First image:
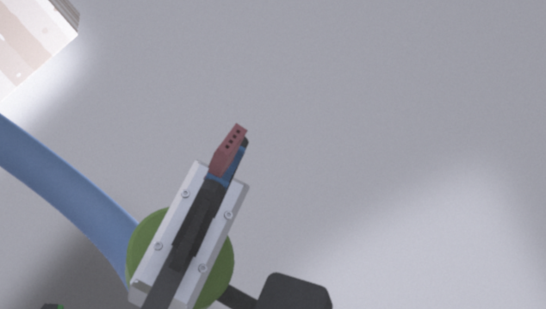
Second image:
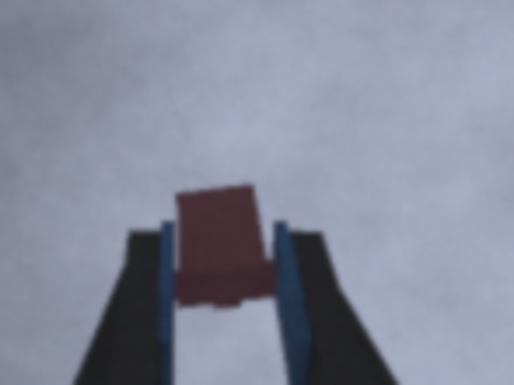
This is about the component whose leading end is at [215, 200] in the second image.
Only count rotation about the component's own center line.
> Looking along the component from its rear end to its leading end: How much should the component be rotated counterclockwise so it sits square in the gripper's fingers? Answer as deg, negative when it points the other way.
-8

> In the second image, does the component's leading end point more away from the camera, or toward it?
Away
